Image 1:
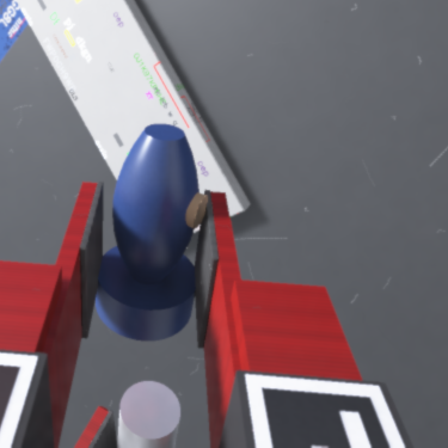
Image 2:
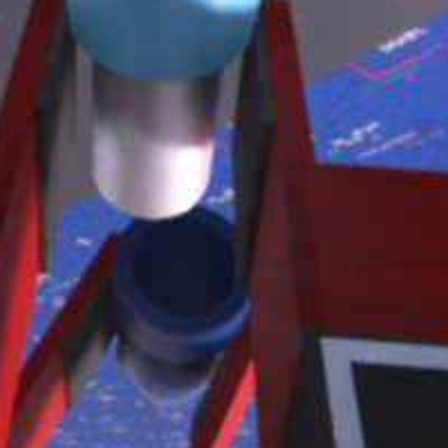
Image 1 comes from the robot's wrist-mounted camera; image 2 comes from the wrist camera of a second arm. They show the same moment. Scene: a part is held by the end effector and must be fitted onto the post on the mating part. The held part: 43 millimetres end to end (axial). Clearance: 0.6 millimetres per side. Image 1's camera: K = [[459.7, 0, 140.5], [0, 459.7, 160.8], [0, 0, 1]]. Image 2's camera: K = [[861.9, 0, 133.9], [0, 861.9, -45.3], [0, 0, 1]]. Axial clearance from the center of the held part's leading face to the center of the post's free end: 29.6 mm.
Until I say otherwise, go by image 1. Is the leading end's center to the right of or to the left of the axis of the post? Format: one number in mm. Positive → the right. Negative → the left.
-4.2
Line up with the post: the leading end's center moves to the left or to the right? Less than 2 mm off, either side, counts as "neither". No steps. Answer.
Right
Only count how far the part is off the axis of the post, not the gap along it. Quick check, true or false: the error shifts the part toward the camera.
False
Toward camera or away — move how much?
5.8 mm toward the camera.
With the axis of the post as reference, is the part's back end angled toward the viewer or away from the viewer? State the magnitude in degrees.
Away, 1 degree
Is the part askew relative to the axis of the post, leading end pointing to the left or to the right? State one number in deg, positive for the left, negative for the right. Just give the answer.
+1
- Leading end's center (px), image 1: (143, 302)
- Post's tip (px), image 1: (150, 408)
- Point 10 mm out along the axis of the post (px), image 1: (153, 382)
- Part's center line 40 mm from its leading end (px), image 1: (162, 148)
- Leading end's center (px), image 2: (184, 264)
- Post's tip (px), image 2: (150, 166)
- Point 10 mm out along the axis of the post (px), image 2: (148, 210)
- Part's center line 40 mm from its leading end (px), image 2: (167, 373)
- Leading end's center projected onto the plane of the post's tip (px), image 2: (198, 147)
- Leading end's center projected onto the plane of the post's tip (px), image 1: (136, 385)
